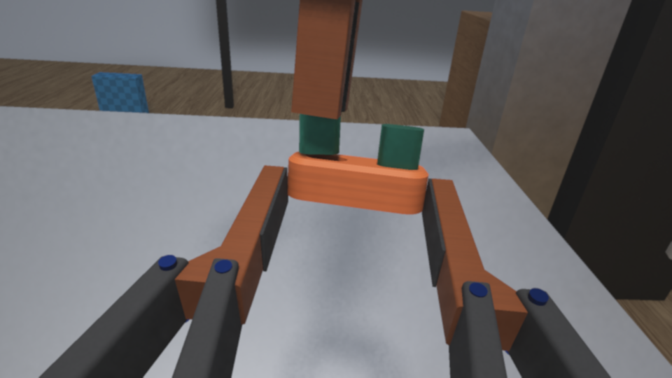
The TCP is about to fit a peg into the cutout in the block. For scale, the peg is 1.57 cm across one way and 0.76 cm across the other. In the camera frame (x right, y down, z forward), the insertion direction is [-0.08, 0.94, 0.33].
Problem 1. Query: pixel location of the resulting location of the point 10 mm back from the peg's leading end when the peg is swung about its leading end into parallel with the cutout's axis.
(321, 126)
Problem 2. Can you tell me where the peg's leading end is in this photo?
(319, 152)
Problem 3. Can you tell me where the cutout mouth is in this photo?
(326, 157)
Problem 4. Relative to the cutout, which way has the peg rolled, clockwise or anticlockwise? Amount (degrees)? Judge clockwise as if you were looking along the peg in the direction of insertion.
15° anticlockwise
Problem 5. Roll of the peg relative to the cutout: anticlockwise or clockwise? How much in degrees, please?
15° anticlockwise
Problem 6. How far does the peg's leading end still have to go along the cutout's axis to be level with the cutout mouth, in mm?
1.5 mm
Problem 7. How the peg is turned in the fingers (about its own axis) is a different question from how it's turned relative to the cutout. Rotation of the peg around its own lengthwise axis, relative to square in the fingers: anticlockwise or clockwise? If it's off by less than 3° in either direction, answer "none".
Anticlockwise
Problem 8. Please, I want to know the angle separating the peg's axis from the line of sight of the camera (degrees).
77
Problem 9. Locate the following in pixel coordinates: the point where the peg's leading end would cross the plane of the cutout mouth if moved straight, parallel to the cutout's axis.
(318, 156)
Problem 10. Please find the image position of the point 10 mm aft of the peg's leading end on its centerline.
(320, 126)
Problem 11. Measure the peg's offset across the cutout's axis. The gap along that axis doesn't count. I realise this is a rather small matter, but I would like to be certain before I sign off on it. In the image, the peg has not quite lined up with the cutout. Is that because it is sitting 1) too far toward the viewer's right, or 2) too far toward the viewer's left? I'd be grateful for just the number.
2
